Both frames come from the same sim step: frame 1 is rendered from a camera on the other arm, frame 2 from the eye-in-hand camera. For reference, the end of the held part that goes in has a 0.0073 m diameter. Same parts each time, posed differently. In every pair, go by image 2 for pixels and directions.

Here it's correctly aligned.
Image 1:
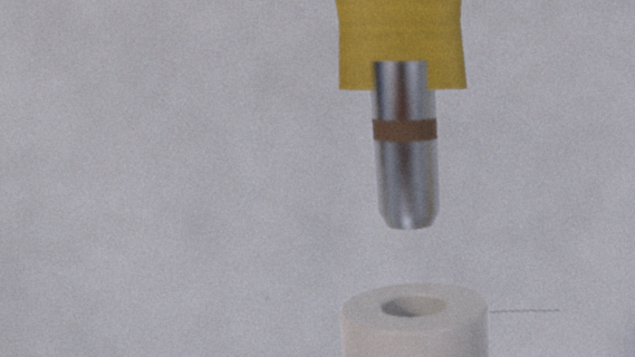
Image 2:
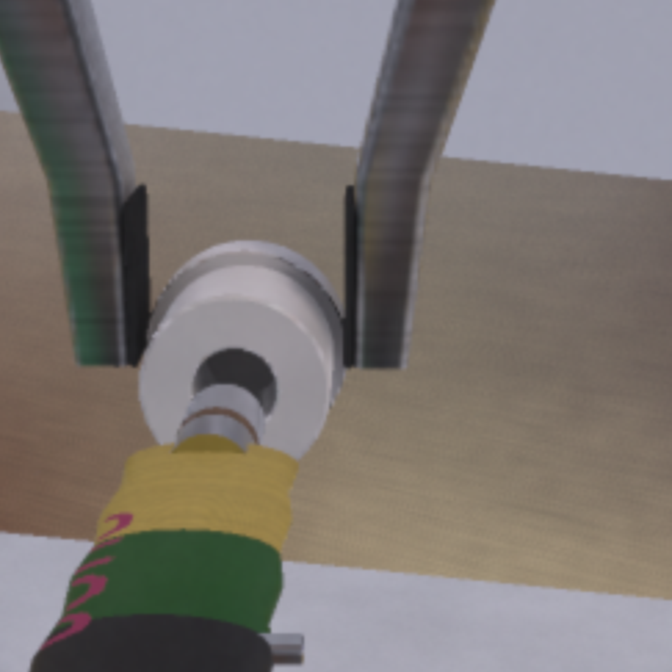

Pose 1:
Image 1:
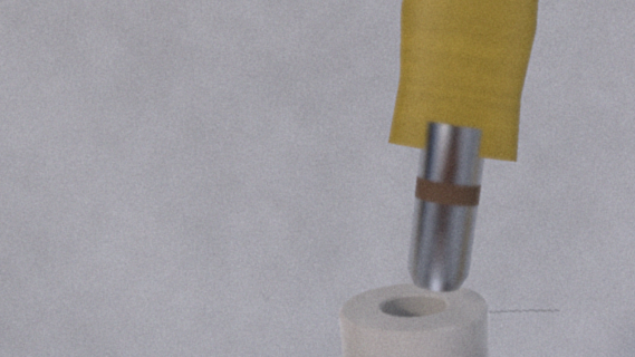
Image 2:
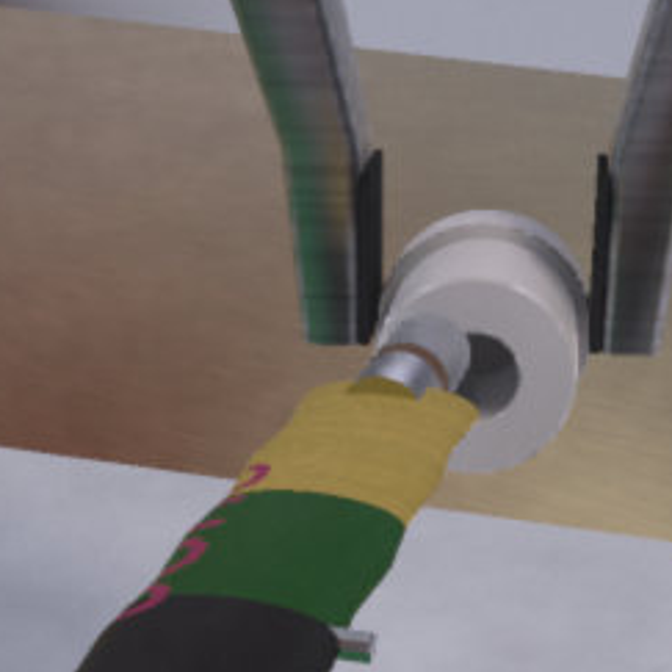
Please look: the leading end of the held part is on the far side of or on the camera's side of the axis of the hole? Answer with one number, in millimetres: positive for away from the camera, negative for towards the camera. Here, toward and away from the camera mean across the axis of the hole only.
-3.1
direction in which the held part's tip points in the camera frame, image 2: [0.29, -0.40, 0.87]
